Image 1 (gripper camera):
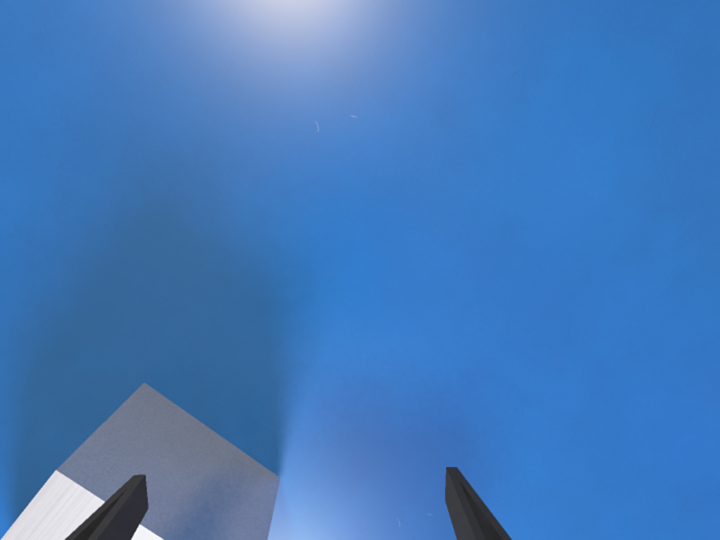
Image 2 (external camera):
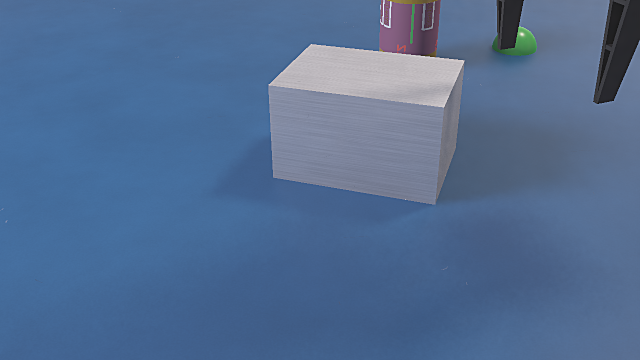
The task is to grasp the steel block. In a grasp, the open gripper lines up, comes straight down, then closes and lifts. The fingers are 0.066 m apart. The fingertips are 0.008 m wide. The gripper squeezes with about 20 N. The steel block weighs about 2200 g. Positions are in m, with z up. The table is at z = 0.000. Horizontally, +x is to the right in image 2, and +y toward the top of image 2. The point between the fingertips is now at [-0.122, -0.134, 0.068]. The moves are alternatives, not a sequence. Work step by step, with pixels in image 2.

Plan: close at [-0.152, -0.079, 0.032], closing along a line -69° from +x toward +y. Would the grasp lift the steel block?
Open fingertips: [425, 76] and [488, 122]
Their height above the table: 0.032 m
Way in: clear.
The fingers overlap it by 0.021 m from their tips.
They meet a corner or a slope.
That's too steep for friction to hold.
Answer: No

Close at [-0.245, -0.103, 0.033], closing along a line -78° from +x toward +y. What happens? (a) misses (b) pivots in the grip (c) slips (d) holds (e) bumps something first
Open fingertips: [270, 92] and [291, 147]
Their height above the table: 0.033 m
Way in: clear.
The fingers overlap it by 0.020 m from their tips.
They meet a corner or a slope.
That's too steep for friction to hold.
Answer: c

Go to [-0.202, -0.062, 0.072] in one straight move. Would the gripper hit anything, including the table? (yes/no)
Path of the gripper's tip: [550, 72] to [361, 17]
Height above the table: 0.068 m to 0.072 m
Nothing is in the way.
Answer: no

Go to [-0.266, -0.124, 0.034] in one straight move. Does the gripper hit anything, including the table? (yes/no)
Path of the gripper's tip: [550, 72] to [235, 133]
Height above the table: 0.068 m to 0.034 m
After 0.069 m, a finger hits the steel block at [373, 73].
Answer: yes
